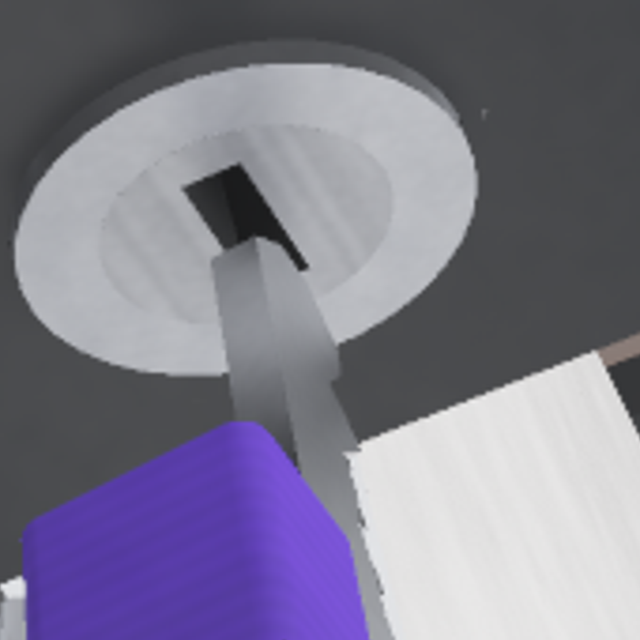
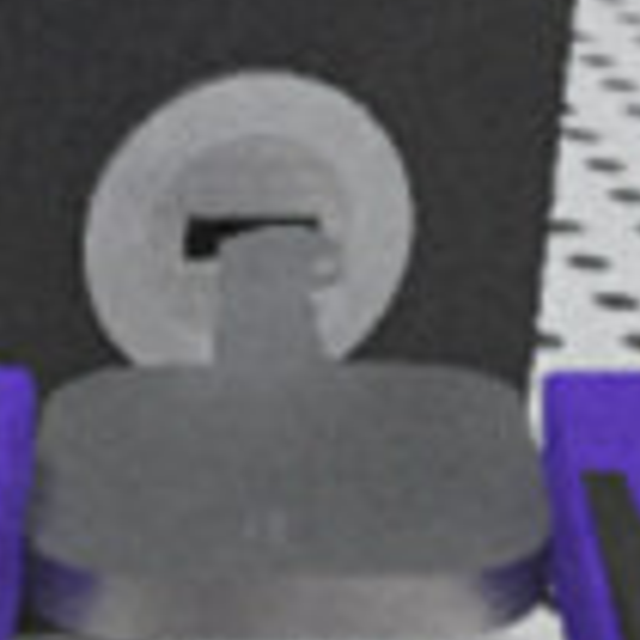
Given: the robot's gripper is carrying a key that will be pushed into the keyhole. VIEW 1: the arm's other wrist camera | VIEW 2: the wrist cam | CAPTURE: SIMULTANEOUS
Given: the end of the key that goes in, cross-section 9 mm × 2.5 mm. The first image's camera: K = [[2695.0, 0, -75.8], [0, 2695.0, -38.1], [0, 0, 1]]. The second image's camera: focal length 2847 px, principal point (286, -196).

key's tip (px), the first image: (271, 275)
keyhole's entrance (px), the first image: (246, 228)
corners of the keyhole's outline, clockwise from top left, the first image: (180, 186), (240, 161), (310, 267), (252, 291)
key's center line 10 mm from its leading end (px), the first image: (295, 399)
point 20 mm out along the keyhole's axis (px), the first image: (341, 565)
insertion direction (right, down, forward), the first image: [-0.13, -0.68, 0.72]
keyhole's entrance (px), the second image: (250, 237)
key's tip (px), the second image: (286, 244)
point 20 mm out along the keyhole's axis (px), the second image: (337, 350)
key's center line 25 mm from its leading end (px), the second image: (286, 385)
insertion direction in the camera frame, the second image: [-0.28, -0.21, 0.94]
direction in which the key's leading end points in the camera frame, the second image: [0.00, -0.19, 0.98]
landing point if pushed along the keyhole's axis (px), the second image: (279, 235)
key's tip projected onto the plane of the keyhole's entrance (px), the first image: (264, 248)
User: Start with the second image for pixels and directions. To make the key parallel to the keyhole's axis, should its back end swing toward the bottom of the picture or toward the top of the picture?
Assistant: down
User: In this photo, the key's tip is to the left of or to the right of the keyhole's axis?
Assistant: right
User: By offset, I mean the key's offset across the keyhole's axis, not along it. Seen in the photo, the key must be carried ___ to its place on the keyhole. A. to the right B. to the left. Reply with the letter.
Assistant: B
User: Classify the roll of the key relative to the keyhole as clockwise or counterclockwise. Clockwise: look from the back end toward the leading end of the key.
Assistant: counterclockwise
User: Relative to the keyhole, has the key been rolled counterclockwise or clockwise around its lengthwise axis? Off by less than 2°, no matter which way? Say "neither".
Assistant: counterclockwise
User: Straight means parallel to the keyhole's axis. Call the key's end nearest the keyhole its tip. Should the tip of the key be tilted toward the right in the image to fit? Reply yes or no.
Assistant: no
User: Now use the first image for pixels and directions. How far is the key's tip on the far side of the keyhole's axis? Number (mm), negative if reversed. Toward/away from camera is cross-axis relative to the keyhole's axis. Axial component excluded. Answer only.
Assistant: 2.0
